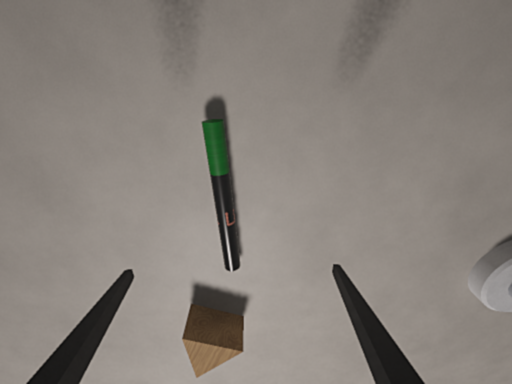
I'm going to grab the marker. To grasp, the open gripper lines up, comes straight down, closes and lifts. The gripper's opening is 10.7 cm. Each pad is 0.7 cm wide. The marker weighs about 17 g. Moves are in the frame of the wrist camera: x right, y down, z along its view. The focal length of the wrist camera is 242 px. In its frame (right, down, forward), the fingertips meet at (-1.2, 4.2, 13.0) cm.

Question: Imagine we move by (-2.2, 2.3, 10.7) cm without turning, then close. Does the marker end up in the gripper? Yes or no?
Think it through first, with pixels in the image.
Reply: Open fingertips: (165, 259) and (275, 256)
Their height above the table: 0.7 cm
Way in: clear.
The fingers overlap it by 0.9 cm from their tips.
Width at the pads: 1.5 cm
Once gripped, the pads press on it head-on.
Weight: about 17 g
Center of mass: (224, 203), 6.2 cm horizontally from the middle of where it's gripped
The pads can hold that.
Answer: Yes
